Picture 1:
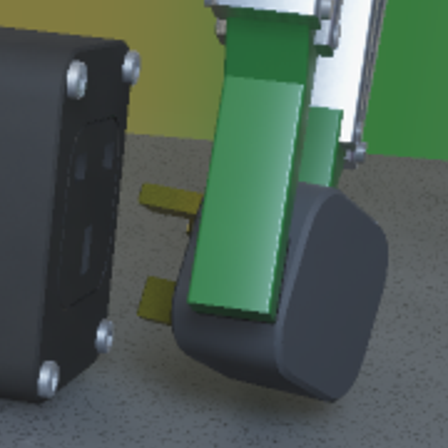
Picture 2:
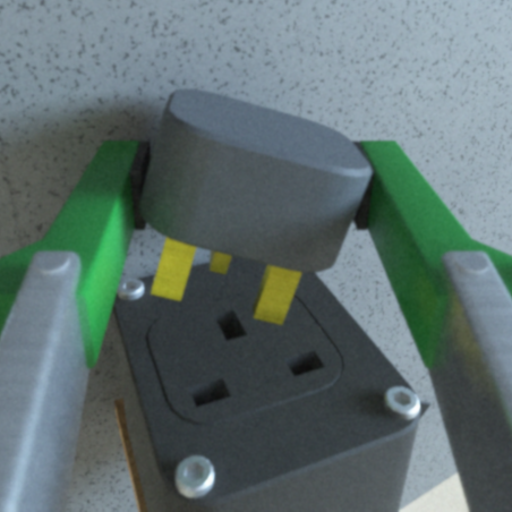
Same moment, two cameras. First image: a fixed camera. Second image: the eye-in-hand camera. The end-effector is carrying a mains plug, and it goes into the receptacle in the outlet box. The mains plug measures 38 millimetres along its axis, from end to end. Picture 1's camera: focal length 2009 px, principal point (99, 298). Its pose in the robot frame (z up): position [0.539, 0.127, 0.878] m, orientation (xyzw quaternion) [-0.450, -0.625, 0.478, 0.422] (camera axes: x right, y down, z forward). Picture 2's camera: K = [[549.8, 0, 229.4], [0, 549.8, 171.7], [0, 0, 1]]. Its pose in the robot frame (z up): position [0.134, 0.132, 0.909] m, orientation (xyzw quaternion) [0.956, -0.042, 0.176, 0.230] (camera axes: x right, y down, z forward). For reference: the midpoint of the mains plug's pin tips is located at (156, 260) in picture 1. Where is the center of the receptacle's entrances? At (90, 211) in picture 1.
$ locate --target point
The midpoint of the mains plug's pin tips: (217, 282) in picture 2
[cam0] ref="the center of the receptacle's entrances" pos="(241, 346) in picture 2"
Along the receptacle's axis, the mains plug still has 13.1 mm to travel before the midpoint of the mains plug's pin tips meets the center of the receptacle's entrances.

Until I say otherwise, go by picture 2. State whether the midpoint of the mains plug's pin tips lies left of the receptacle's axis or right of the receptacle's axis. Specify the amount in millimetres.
Left, 6 mm
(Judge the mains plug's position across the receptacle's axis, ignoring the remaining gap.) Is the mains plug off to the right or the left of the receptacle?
It's off to the left.
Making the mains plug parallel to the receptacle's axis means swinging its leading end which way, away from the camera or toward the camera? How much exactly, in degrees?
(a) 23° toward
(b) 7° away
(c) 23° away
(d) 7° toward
b
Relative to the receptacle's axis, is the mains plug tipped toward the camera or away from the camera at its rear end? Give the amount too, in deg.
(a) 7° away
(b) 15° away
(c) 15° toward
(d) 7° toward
a
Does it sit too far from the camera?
Yes.
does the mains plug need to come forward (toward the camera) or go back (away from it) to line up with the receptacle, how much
forward, 7 mm
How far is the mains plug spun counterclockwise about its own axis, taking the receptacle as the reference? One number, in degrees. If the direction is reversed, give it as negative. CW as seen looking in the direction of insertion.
-21
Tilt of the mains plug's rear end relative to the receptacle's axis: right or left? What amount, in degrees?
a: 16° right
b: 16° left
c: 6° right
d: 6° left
a
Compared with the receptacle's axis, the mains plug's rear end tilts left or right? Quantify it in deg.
Right, 16°
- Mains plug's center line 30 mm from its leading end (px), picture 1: (296, 290)
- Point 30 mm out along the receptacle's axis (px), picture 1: (244, 231)
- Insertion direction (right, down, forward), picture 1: [-0.97, -0.14, 0.22]
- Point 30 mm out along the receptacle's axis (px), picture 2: (243, 236)
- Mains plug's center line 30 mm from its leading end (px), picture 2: (255, 162)
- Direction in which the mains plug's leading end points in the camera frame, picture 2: [-0.28, 0.90, 0.33]
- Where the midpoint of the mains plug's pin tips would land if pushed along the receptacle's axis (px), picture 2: (217, 326)
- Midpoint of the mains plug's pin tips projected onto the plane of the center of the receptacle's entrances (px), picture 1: (89, 251)
